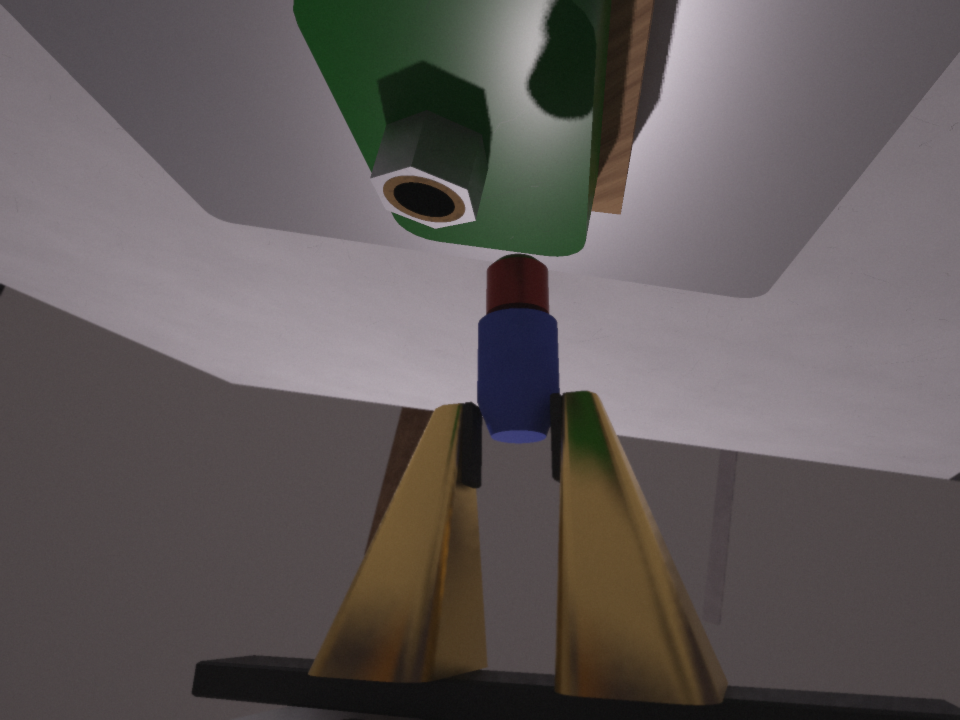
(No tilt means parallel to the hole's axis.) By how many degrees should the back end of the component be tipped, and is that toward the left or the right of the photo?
11°, toward the left.
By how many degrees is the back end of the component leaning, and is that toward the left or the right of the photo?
11°, toward the right.
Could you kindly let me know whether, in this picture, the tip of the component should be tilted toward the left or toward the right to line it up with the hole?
The tip should be tilted toward the right.
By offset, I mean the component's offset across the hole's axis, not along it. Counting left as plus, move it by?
22.5 mm
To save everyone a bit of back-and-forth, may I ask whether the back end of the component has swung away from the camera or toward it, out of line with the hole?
Toward
